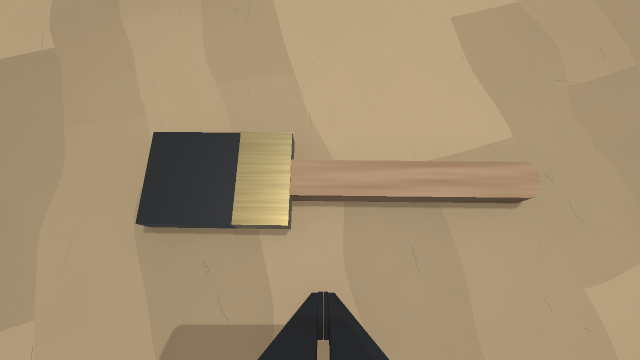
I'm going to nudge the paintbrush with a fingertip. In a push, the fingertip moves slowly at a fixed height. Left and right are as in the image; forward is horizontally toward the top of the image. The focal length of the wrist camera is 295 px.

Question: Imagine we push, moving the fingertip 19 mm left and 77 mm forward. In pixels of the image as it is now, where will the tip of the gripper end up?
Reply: [287, 141]

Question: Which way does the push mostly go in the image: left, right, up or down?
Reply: up

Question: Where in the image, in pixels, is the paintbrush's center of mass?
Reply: [299, 180]

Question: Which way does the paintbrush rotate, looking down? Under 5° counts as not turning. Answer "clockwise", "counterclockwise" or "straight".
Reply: straight

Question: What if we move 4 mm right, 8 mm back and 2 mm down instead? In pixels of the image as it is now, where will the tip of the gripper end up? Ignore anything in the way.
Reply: [332, 318]

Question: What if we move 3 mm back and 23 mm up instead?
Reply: [323, 313]

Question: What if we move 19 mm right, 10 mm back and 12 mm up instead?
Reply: [371, 328]
